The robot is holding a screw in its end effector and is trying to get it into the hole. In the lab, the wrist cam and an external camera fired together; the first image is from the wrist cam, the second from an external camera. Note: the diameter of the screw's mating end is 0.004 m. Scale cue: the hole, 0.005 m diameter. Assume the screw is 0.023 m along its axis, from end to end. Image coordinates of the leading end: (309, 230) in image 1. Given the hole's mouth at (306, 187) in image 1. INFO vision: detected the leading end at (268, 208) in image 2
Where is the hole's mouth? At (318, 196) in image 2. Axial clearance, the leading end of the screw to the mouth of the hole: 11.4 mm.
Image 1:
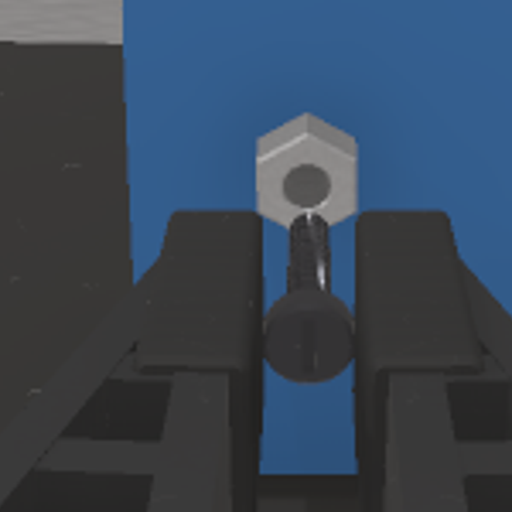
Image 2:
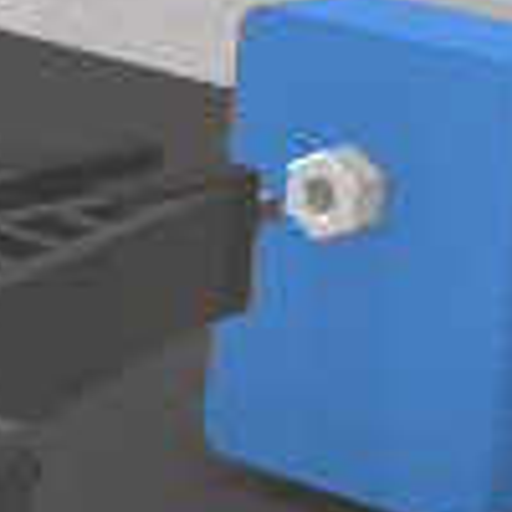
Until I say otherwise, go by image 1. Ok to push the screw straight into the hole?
Yes. It's lined up and straight, so slide it straight in.
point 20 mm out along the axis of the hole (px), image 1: (306, 270)
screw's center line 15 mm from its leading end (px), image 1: (309, 300)
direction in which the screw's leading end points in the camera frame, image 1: [0.03, -0.19, 0.98]
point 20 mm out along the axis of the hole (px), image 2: (226, 218)
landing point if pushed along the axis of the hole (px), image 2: (319, 195)
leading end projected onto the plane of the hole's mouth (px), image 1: (309, 186)
